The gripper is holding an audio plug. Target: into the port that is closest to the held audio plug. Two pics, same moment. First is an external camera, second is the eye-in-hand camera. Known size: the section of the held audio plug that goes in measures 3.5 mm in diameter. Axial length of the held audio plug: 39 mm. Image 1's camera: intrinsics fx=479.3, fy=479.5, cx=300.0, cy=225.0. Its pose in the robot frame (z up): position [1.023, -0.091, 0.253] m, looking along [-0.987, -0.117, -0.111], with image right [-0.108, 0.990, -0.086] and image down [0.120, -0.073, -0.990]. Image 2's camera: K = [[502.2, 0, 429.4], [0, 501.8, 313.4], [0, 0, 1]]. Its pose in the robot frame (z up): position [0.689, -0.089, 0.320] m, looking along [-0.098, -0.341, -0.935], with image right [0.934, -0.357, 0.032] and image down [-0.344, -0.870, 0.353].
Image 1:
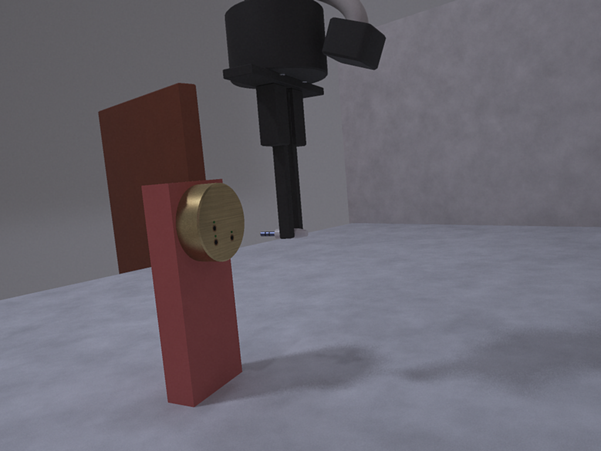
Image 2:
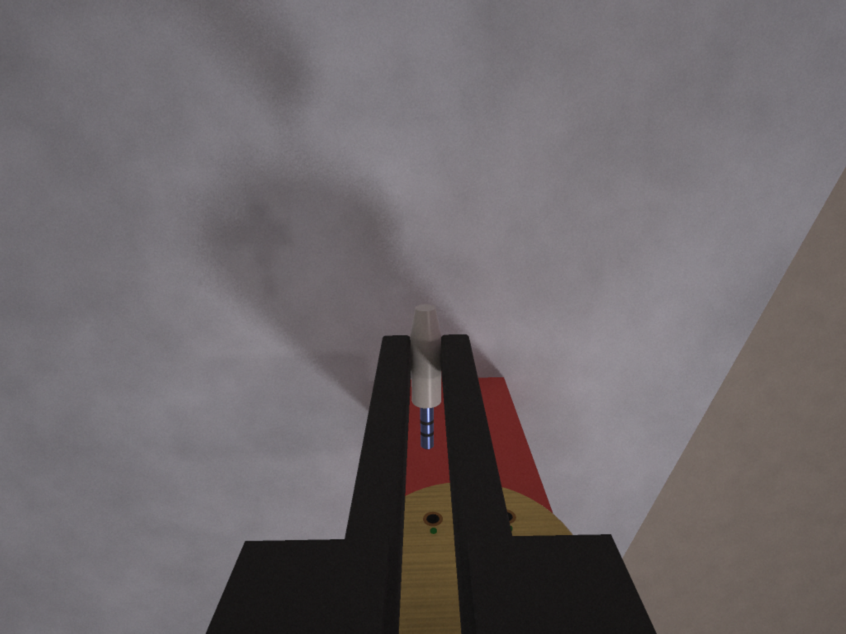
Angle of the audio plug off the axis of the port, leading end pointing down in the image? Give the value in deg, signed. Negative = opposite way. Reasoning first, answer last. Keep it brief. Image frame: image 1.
Leading end at [261, 234]
30 mm back along its center line: [295, 233]
If it were straight, that would be at [295, 233]
The difference has a component of 0.1 px down in the image
At about 1.35 px/mm, that's 0.1 / 1.35 = 0.1 mm
Its rear end leans asin(0.1 / 30) = 0° that way
Final answer: 0
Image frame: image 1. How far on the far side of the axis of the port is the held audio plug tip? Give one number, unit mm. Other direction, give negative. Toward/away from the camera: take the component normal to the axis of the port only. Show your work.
Image 1: leading end at [261, 234], port at [232, 237]
Image 2: leading end at [427, 446], port at [432, 518]
Let g be the gap along the axis, d the offset away from image 1's camera, and s the offset downward in image 1
s ≈ -2.4 mm
In image 1 it looks 22.1 mm out along the axis: 0.82 g + 0.57 d = 22.1
In image 2 it looks -1.3 mm across the axis (right is positive): -0.99 d + 0.12 s = -1.3
Solving: g = 26.2 mm, d = 1.0 mm
Final answer: 1.0
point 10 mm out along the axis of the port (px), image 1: [242, 237]
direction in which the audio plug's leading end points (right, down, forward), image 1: [-0.89, 0.03, 0.45]
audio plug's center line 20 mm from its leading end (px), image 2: [426, 379]
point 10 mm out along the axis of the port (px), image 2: [432, 490]
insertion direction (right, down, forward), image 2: [0.01, 0.94, 0.35]
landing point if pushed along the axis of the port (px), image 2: [428, 524]
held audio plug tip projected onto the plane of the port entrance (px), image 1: [232, 234]
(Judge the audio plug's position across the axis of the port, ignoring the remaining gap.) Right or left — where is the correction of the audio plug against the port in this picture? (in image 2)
Right
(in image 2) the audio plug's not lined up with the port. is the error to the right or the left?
to the left
